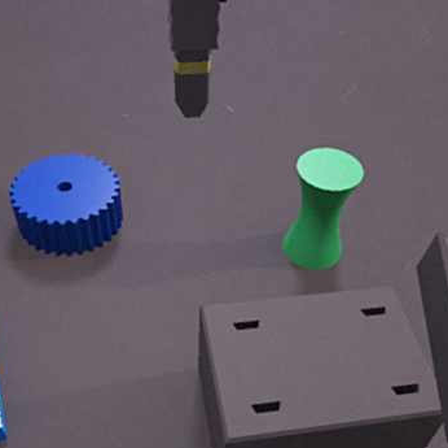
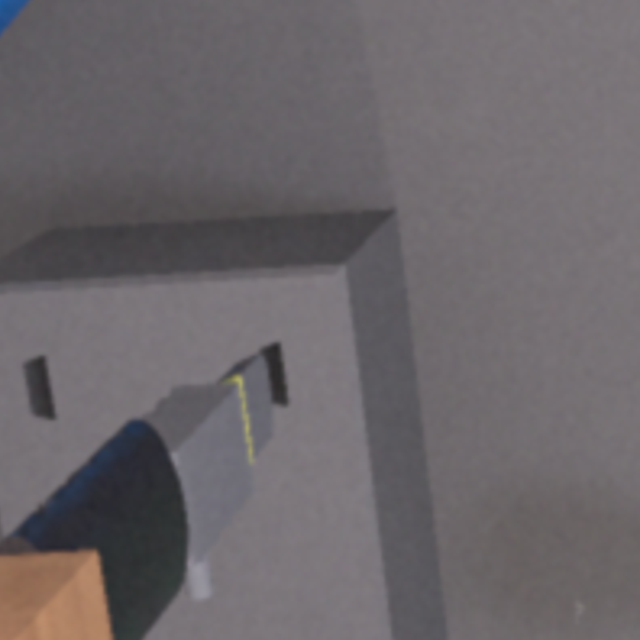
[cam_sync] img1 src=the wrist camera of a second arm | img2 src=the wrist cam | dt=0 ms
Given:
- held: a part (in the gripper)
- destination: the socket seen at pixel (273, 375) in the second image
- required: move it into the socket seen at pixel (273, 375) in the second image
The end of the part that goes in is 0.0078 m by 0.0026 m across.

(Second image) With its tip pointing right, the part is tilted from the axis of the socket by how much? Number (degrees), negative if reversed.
-0.1
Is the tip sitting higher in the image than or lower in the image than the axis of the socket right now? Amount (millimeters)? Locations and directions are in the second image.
Higher, 15.2 mm
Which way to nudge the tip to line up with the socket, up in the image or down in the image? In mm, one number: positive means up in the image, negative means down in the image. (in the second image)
-15.2
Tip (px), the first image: (192, 115)
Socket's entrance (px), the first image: (246, 325)
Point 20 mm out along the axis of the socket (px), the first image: (252, 279)
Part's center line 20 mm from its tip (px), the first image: (193, 28)
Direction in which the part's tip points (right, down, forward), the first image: [-0.05, 0.63, 0.78]
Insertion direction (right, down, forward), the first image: [-0.05, 0.62, 0.78]
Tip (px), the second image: (262, 386)
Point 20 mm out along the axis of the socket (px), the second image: (230, 422)
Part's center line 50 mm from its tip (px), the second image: (89, 579)
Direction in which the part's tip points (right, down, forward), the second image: [-0.01, -0.30, 0.95]
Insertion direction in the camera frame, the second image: [-0.01, -0.30, 0.95]
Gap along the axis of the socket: 60.9 mm
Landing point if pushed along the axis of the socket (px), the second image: (387, 247)
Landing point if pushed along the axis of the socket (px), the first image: (191, 291)
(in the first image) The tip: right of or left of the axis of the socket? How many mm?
Left, 17.3 mm
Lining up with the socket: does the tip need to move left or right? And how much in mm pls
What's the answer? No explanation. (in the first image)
Right, 17.3 mm
